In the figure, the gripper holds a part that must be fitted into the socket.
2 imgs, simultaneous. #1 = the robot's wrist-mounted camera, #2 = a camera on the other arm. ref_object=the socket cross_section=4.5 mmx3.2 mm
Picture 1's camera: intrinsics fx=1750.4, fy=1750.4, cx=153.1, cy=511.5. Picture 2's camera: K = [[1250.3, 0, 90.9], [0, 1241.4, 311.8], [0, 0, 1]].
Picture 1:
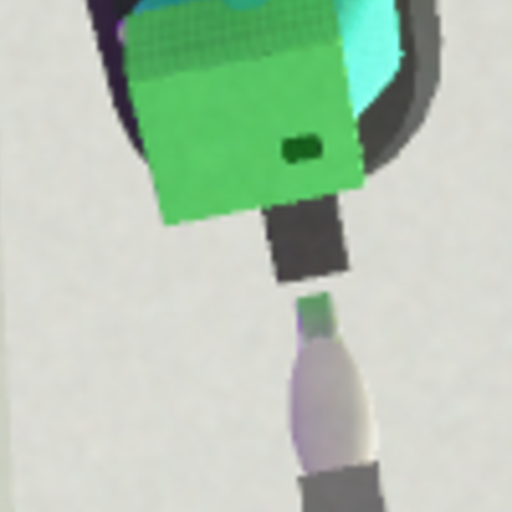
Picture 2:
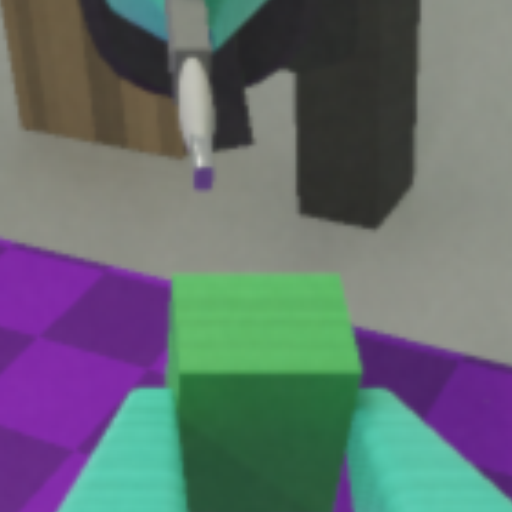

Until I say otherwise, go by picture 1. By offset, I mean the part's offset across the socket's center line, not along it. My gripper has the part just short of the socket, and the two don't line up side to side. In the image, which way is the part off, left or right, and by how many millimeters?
Left, 1.0 mm
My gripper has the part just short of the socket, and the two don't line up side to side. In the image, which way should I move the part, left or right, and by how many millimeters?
Right, 1.0 mm
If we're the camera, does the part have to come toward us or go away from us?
toward us
